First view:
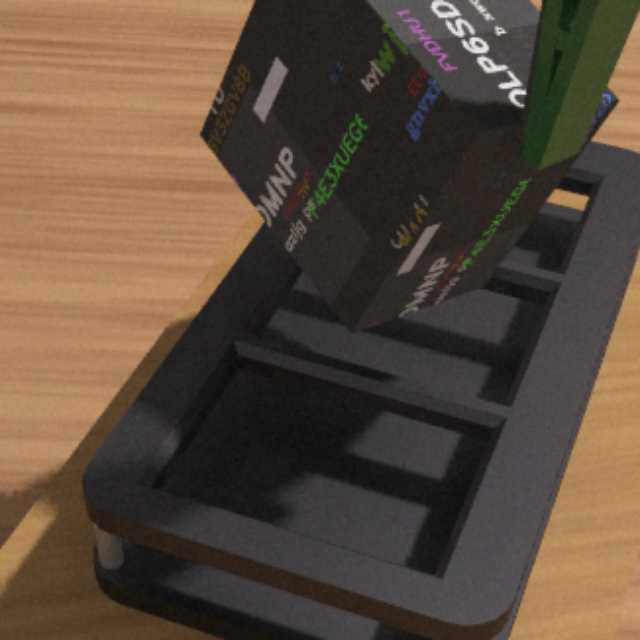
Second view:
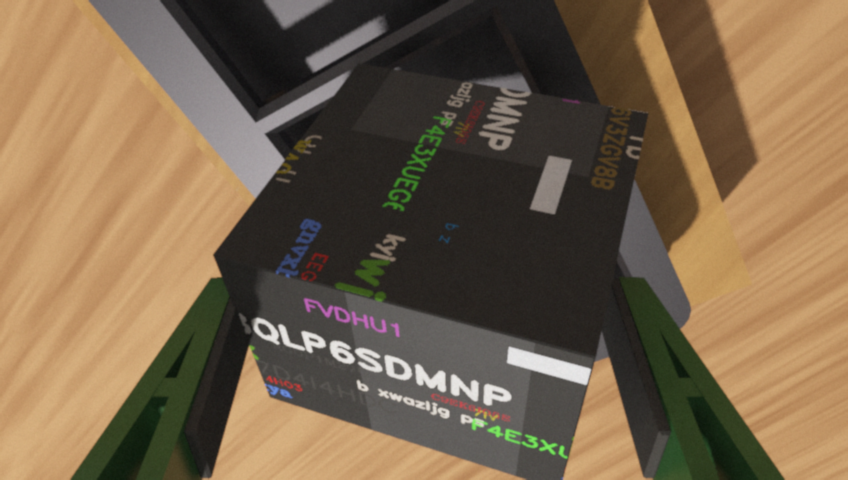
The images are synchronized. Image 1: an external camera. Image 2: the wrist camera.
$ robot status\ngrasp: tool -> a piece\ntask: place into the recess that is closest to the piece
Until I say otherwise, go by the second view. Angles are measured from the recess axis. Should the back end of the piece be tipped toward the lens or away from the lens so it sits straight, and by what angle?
Toward the lens, 10.1°
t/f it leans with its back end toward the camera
false
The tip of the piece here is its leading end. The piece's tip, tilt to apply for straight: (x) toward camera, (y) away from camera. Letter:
y
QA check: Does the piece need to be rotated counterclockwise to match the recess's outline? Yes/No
Yes
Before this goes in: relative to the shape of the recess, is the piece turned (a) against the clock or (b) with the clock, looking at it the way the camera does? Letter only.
b
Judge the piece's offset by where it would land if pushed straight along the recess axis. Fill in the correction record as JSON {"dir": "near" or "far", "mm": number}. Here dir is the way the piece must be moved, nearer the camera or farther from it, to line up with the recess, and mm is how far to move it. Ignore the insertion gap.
{"dir": "far", "mm": 6.6}
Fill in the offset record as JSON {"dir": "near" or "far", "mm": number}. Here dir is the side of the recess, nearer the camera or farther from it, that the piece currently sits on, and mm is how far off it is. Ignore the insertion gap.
{"dir": "near", "mm": 6.6}
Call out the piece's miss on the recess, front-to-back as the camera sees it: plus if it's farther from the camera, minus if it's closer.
-6.6 mm
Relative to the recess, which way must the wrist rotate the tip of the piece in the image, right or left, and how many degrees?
Left, 19.2 degrees
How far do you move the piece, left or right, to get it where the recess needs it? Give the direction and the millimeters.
15.3 mm left
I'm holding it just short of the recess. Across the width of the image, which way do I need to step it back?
To the left.
